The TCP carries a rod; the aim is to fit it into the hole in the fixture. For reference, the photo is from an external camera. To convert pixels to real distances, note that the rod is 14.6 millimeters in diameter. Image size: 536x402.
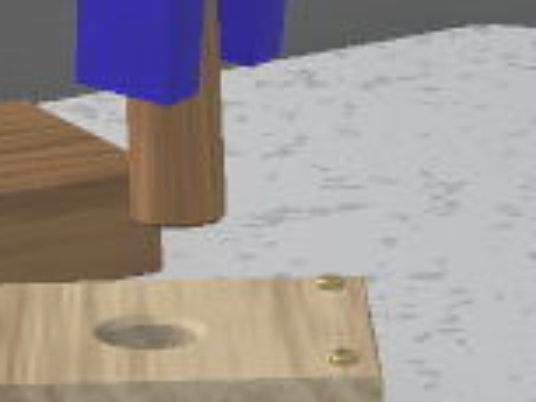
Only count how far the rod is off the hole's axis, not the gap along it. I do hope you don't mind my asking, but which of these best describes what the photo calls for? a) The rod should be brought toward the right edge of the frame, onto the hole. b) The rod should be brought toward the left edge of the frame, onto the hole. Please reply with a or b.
b
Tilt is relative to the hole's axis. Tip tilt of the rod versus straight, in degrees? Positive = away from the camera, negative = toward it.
-5.6°
